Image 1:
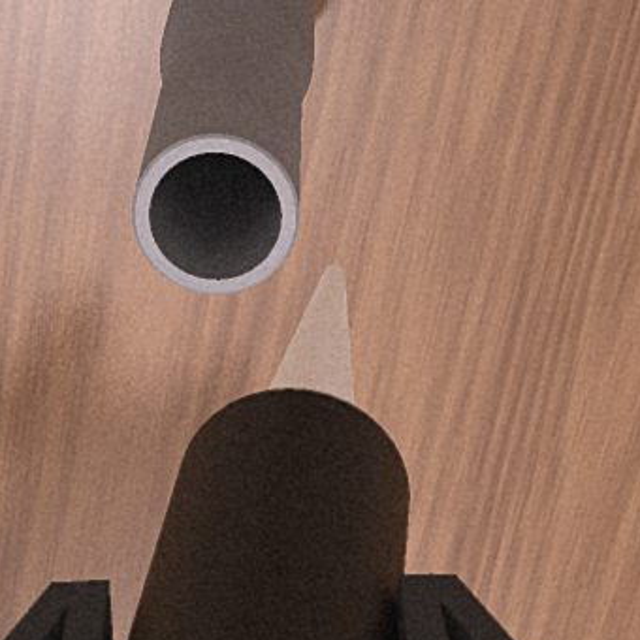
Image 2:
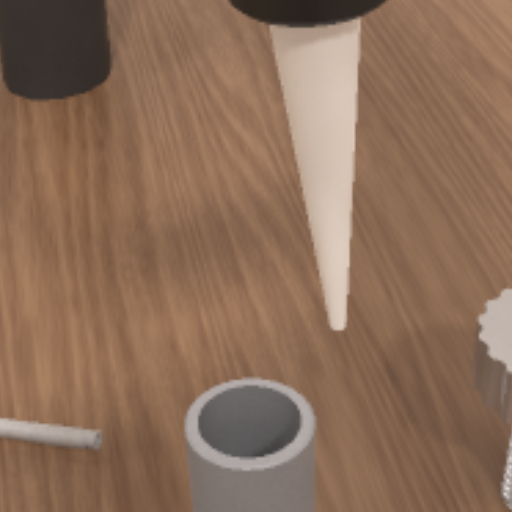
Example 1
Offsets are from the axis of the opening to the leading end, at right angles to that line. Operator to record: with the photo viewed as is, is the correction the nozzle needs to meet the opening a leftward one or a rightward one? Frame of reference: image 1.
Leftward
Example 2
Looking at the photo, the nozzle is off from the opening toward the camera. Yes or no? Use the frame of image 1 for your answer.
No
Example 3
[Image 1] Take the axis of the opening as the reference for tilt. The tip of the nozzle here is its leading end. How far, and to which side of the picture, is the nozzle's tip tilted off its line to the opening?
4.3° to the right
